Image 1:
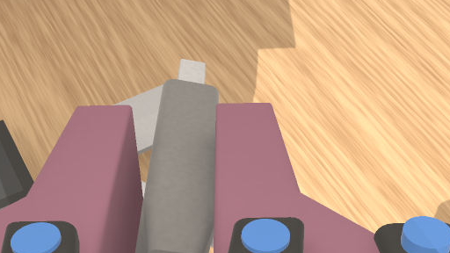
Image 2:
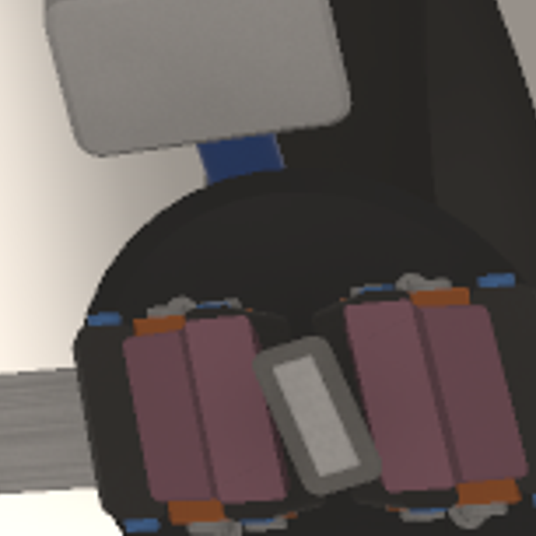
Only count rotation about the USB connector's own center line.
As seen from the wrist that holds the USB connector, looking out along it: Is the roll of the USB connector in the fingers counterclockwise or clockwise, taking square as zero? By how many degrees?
Clockwise, 12°

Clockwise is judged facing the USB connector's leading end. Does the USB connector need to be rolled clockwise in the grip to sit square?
Yes

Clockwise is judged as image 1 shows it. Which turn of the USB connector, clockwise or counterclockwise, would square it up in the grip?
Counterclockwise

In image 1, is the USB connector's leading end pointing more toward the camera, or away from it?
Away

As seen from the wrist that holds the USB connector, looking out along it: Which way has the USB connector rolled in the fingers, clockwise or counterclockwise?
Clockwise

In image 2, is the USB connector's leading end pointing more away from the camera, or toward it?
Toward
